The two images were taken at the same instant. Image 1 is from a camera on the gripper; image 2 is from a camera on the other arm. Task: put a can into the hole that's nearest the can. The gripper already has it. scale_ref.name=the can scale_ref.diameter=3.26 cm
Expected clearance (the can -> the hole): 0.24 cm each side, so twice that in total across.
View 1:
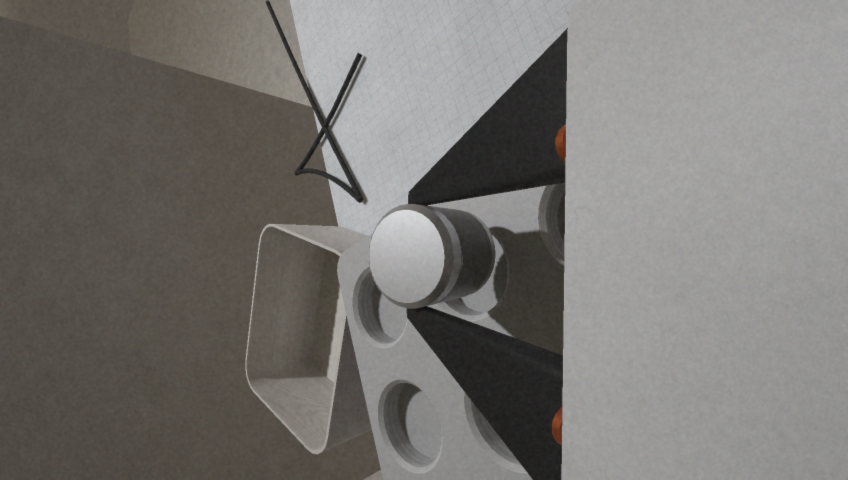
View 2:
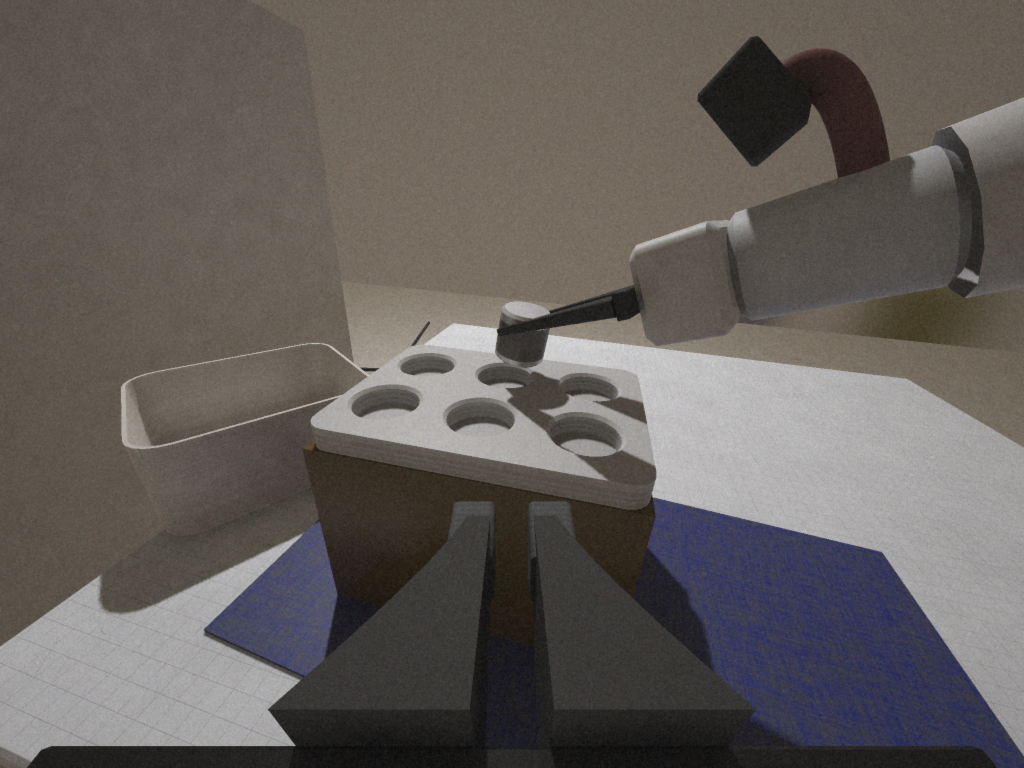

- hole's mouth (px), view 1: (464, 270)
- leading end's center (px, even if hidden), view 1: (457, 253)
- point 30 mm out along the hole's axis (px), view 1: (414, 274)
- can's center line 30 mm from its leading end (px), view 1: (411, 255)
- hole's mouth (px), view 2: (505, 374)
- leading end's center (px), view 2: (518, 357)
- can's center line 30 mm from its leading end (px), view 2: (526, 315)
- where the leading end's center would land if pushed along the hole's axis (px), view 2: (517, 373)
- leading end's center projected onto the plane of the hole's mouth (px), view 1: (475, 252)
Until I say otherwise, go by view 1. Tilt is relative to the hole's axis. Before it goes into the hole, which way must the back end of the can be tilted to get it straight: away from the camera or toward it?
The back end must be tilted 8° away from the camera.
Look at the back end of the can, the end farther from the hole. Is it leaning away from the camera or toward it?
Toward it
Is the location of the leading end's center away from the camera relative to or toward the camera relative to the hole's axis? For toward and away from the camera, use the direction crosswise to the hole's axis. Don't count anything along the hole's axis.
toward
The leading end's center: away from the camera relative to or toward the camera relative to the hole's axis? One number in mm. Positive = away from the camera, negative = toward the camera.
-5.7
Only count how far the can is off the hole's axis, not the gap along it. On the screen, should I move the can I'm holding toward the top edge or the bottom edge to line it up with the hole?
bottom
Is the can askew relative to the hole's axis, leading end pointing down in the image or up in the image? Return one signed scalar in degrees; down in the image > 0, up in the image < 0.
-1
